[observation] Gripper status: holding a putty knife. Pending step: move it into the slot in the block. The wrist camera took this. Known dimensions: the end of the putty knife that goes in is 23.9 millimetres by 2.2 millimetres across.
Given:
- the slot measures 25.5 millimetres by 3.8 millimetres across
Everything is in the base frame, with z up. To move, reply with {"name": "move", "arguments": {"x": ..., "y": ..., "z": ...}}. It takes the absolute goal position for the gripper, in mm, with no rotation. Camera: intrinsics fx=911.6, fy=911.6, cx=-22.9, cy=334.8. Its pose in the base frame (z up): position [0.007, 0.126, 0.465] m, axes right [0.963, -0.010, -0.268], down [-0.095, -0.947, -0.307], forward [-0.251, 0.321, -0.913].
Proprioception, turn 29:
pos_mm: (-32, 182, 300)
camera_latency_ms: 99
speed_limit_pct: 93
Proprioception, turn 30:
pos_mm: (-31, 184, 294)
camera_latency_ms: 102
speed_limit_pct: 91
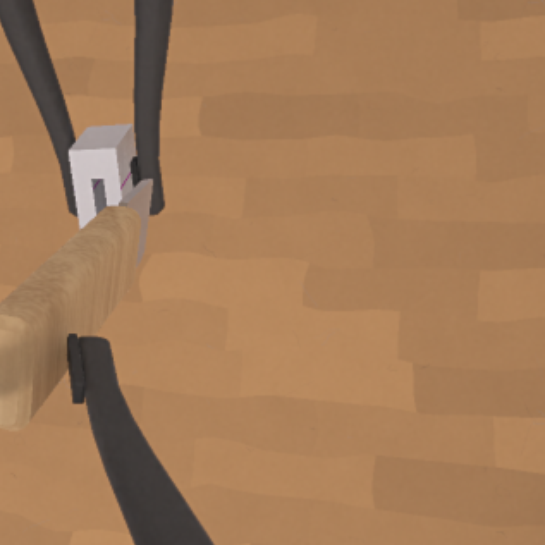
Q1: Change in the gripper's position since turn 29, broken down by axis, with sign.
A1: (1, 2, -6)

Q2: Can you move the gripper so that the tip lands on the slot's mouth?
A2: {"name": "move", "arguments": {"x": -45, "y": 189, "z": 285}}
